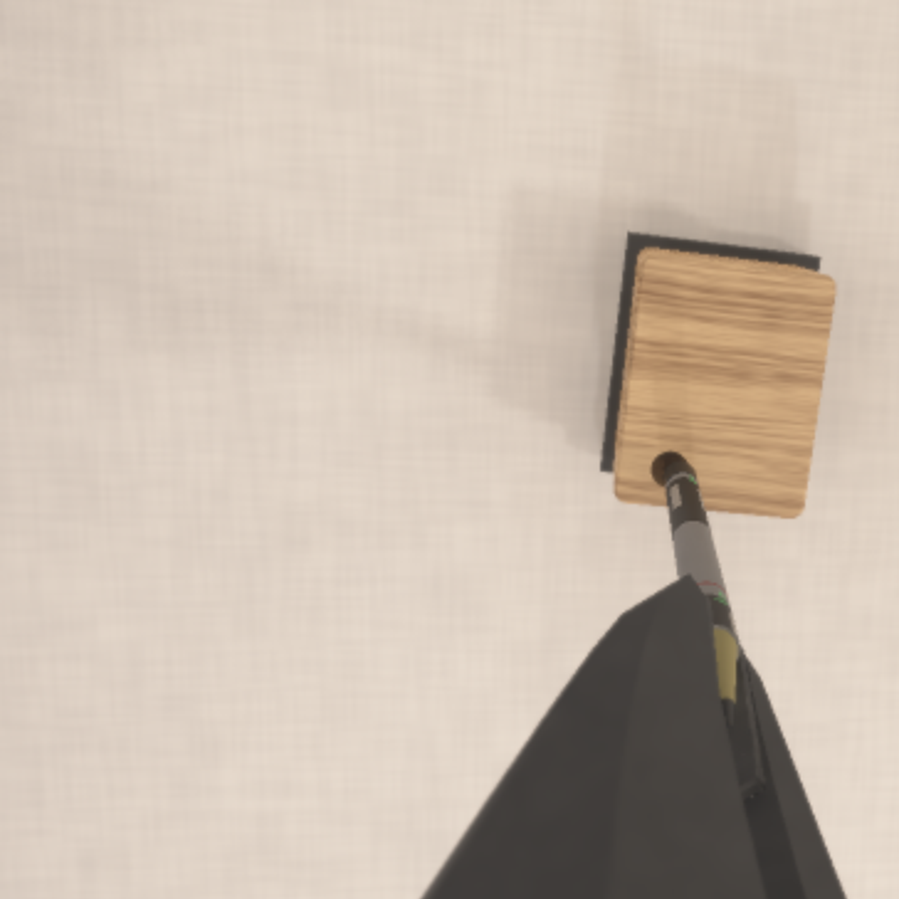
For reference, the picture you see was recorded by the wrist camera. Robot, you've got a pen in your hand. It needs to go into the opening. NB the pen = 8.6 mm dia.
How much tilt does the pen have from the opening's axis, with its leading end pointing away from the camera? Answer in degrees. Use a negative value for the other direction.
-1.5

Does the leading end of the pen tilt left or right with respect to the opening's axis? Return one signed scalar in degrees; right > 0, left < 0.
+0.3

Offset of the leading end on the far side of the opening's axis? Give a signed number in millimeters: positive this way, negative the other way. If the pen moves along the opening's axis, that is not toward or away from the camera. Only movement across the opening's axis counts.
+1.6

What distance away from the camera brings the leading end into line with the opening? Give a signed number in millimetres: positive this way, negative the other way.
-1.6

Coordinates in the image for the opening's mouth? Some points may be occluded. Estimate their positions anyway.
(669, 469)

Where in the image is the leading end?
(679, 475)

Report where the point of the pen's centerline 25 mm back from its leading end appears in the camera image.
(686, 510)

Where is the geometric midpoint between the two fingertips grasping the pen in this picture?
(706, 632)

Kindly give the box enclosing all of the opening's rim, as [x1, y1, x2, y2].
[650, 451, 688, 487]

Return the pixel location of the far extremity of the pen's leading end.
(681, 487)

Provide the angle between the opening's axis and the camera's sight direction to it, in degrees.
17.1

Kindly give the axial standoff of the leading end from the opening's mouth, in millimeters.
1.7

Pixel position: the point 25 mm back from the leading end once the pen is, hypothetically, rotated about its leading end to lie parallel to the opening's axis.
(686, 507)

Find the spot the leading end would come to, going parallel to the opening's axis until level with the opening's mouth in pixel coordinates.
(679, 473)
